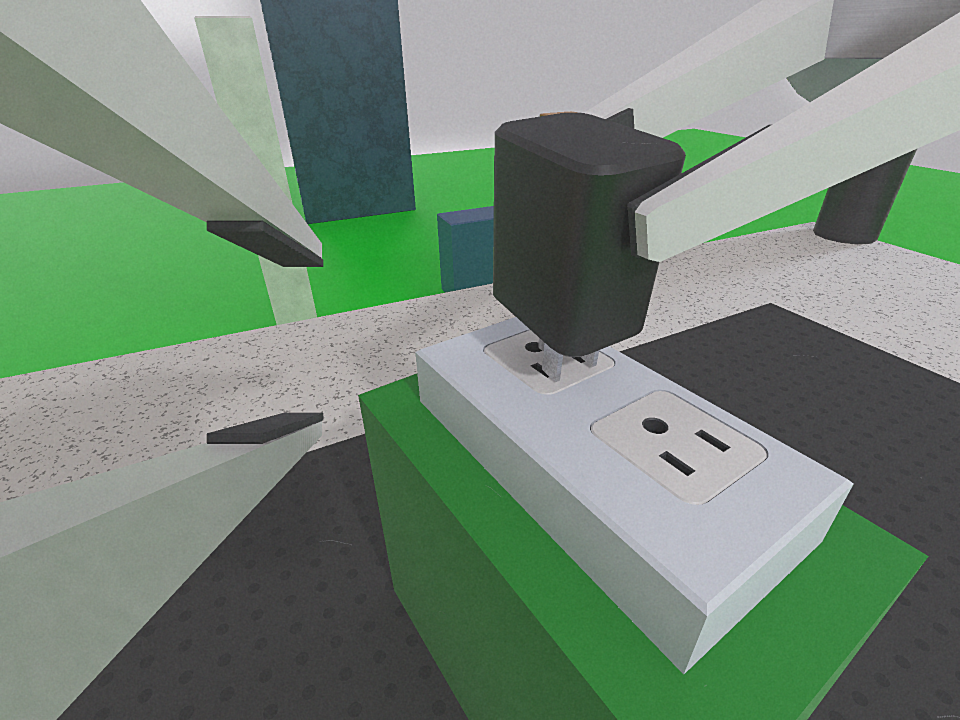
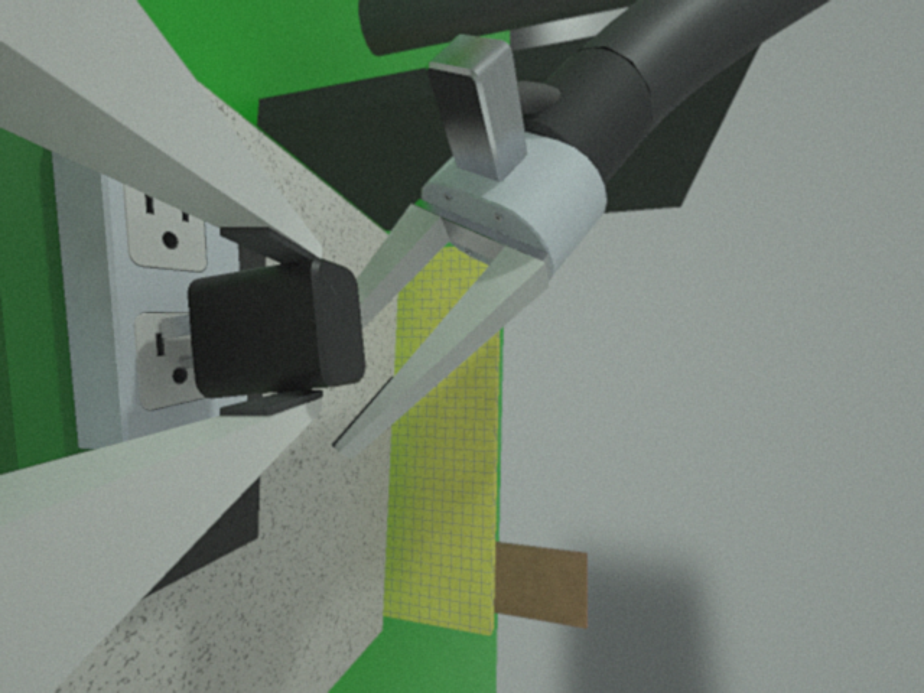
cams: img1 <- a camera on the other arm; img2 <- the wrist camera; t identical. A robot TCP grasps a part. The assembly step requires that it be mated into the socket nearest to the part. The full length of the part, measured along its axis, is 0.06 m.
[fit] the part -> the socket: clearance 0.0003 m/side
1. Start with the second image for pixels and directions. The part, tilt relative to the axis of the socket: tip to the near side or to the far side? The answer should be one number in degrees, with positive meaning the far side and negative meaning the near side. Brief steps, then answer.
Tip at (181, 344)
50 mm back along its center line: (313, 327)
If it were straight, that would be at (309, 344)
The difference has a component of 4.7 px to the far side
At about 1.98 px/mm, that's 4.7 / 1.98 = 2.4 mm
Its tail end leans asin(2.4 / 50) = 3° that way, so its tip points to the near side
So: -3

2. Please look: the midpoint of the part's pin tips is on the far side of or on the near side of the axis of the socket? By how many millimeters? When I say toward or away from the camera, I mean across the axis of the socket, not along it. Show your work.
The second image: tip at (181, 344), socket at (178, 358)
The first image: tip at (558, 358), socket at (547, 355)
Let g be the gap along the axis, d the offset away from the second image's camera, and s the offset downward in the second image
s ≈ -4.6 mm
In the second image it looks 0.6 mm out along the axis: 0.66 g + 0.75 d + 0.02 s = 0.6
In the first image it looks -0.7 mm out along the axis: 0.85 g - 0.32 d + 0.42 s = -0.7
Solving: g = 1.3 mm, d = -0.3 mm
So: Near side, 0.3 mm

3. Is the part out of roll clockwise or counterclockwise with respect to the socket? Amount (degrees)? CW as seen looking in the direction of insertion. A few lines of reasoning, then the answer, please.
Across its tip, its midline runs from (179, 320) to (183, 368)
Matched to the socket, that would run from (177, 320) to (185, 368)
So it's rolled about 5° clockwise
So: Clockwise, 5°

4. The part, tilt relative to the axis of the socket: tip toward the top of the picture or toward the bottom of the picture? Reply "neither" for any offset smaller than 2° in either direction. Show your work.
Tip at (181, 344)
50 mm back along its center line: (313, 327)
If it were straight, that would be at (309, 344)
The difference has a component of 17.6 px toward the top of the picture
At about 3.25 px/mm, that's 17.6 / 3.25 = 5.4 mm
Its tail end leans asin(5.4 / 50) = 6° that way, so its tip points toward the bottom of the picture
So: Down

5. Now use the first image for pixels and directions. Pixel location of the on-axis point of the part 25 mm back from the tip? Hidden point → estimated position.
(567, 282)

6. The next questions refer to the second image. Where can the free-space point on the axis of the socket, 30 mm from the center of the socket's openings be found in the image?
(252, 359)

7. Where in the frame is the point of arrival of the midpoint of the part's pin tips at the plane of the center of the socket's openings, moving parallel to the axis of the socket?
(178, 344)

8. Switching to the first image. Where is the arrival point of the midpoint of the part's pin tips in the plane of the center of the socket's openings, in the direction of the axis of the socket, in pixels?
(557, 362)

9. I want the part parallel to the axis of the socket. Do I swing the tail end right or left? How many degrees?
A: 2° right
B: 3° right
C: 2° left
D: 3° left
C

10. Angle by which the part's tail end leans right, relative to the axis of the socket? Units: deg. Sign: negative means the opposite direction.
+2
